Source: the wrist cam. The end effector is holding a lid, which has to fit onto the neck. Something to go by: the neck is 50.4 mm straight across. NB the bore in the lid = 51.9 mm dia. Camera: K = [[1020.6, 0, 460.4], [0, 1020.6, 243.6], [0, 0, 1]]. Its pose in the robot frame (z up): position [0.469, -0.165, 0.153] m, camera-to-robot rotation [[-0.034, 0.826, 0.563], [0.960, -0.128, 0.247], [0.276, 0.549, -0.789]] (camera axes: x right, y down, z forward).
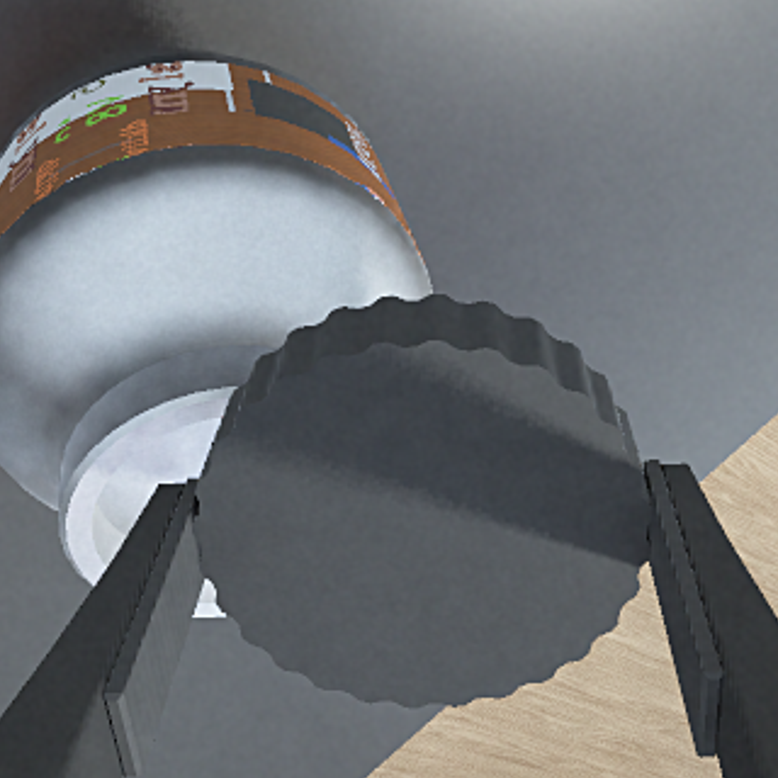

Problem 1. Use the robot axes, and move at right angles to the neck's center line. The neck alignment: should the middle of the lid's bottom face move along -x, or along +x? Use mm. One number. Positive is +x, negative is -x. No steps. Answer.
20.8
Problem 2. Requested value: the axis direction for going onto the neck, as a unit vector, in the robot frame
[0.00, 0.00, -1.00]
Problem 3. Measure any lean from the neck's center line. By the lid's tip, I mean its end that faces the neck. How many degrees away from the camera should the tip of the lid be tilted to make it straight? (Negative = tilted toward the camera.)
-12.4°
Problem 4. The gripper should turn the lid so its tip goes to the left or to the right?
So the tip goes to the left.
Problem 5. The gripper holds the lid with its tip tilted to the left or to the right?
The tip is tilted to the right.
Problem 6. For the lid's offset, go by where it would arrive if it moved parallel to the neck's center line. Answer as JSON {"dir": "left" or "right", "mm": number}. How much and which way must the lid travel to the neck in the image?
{"dir": "left", "mm": 27.4}
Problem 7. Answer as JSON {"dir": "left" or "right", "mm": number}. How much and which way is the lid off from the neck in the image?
{"dir": "right", "mm": 27.4}
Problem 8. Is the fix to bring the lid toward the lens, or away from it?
Away from the lens, 18.0 mm.
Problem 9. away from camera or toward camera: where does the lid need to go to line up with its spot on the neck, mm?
away from camera, 18.0 mm
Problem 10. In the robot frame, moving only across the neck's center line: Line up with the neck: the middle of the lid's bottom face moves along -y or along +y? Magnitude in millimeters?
25.3 mm -y
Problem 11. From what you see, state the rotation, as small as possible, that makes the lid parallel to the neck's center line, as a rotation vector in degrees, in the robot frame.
[-16, 10, 0]
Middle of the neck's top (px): (233, 514)
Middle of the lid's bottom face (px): (425, 482)
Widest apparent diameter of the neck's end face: 325 px
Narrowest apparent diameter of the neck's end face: 214 px
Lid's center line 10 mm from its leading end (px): (423, 532)
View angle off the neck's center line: 48.2°
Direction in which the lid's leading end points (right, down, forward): [0.00, -0.41, 0.91]
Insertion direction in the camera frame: [-0.28, -0.55, 0.79]
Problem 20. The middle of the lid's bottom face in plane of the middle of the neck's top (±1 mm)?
No
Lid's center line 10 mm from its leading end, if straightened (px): (445, 541)
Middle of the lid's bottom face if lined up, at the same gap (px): (247, 620)
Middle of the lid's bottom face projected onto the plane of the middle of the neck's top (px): (393, 387)
